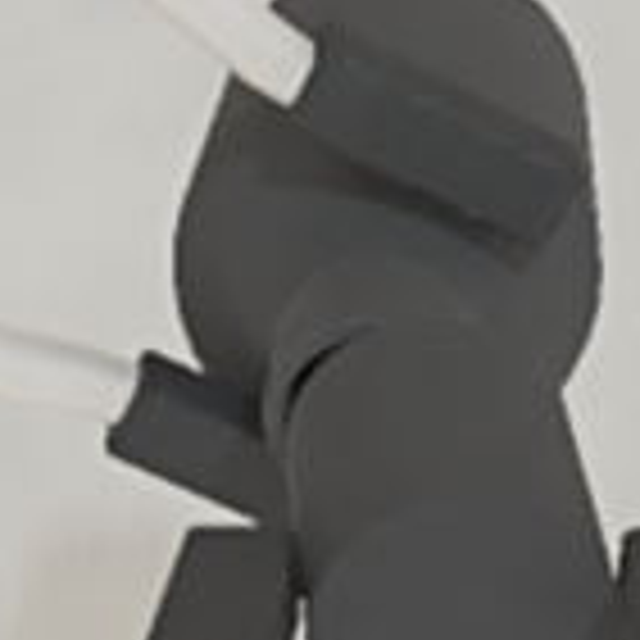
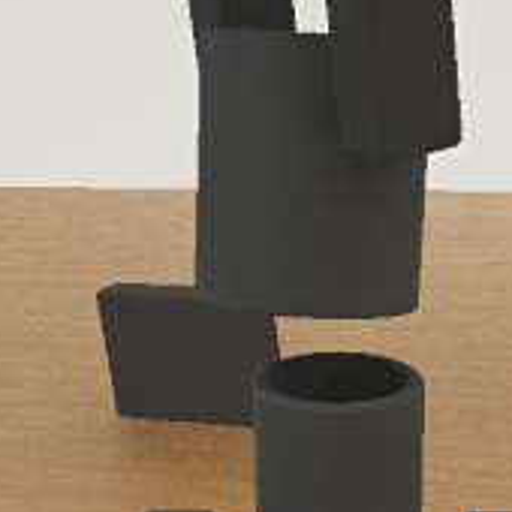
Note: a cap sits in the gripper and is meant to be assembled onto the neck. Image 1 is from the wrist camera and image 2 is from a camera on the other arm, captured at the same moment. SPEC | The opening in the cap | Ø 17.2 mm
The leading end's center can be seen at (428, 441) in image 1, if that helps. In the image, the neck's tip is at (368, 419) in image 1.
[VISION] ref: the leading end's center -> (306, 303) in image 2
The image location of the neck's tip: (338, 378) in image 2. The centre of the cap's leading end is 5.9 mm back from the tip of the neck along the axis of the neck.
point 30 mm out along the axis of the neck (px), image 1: (344, 609)
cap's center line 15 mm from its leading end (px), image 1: (451, 558)
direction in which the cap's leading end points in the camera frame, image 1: [-0.11, -0.53, 0.84]
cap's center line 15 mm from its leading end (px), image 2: (313, 134)
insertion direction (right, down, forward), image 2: [0.00, 0.90, 0.43]
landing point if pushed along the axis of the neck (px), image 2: (306, 365)
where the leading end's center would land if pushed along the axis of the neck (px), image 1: (430, 409)
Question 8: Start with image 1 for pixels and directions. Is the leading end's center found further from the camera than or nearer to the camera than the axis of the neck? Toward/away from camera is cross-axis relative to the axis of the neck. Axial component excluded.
nearer
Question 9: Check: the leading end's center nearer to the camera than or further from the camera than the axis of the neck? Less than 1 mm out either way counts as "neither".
nearer
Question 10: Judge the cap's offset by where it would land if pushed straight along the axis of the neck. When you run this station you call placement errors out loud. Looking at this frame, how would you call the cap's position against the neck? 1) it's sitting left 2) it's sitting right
2
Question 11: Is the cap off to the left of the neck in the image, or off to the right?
It's off to the right.
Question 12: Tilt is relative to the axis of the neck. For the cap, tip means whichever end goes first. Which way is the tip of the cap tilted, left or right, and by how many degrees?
Left, 8 degrees
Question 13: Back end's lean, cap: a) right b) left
a
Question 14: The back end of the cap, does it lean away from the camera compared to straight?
Yes
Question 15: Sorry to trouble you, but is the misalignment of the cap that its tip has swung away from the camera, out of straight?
No
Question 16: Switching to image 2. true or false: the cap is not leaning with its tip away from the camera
true
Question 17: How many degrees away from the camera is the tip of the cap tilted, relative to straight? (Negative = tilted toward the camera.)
-10°
